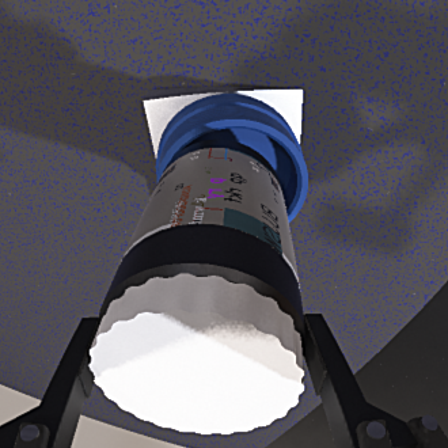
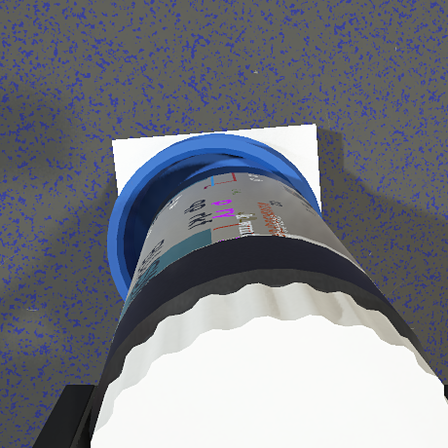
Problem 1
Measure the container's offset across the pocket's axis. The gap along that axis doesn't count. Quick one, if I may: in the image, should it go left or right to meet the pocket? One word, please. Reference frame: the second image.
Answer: left
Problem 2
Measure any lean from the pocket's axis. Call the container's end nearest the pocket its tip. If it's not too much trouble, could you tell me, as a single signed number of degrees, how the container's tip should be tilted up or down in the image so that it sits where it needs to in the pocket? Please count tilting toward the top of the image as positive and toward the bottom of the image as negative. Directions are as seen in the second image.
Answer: -7.9°
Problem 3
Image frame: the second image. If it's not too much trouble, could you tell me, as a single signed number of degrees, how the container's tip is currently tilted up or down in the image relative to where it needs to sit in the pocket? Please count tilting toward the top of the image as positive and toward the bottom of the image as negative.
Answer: +7.9°
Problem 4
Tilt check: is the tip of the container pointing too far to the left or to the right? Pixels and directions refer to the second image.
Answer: left
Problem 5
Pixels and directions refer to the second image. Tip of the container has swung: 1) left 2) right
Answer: 1
